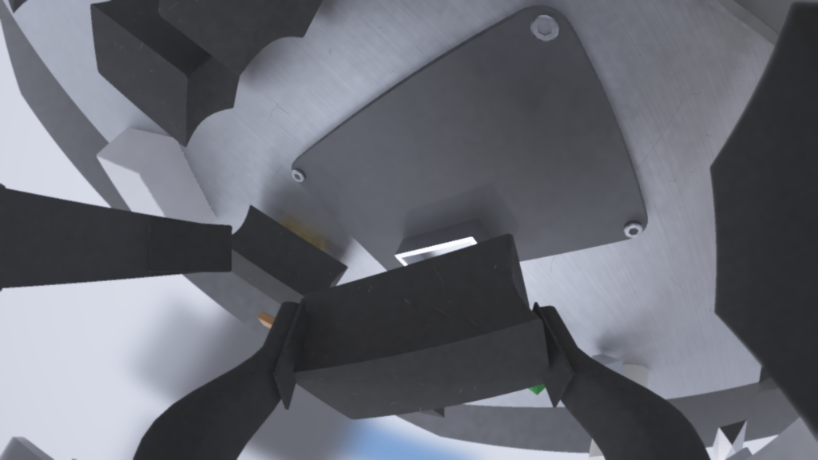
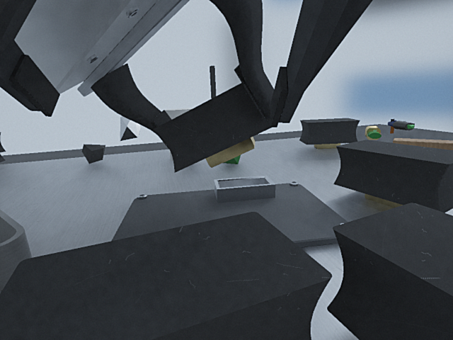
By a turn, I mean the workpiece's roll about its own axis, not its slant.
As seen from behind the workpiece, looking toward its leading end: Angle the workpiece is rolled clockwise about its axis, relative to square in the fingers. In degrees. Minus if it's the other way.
-25

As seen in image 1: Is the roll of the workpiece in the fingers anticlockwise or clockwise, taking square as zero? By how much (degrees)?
25° anticlockwise
